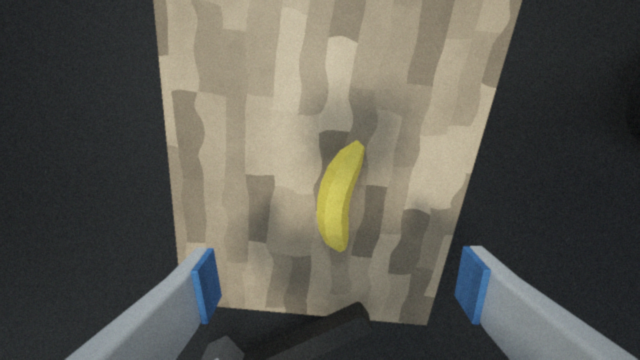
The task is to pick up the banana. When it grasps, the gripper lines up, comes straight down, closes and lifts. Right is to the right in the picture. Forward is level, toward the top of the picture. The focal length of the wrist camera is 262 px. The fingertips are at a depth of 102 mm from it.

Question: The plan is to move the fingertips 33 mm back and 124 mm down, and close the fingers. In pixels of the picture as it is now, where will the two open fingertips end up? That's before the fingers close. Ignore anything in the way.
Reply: (277, 211) and (383, 210)

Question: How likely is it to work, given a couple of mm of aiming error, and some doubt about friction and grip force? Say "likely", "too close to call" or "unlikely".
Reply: likely

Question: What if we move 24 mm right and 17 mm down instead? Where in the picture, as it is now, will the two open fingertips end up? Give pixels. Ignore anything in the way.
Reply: (286, 248) and (495, 247)

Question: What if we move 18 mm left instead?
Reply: (174, 271) and (411, 270)

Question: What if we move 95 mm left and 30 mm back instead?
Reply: (11, 326) and (222, 326)

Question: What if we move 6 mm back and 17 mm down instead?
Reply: (234, 260) and (437, 259)

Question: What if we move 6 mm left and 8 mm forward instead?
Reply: (199, 255) and (444, 253)

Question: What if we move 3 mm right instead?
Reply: (226, 272) and (466, 271)
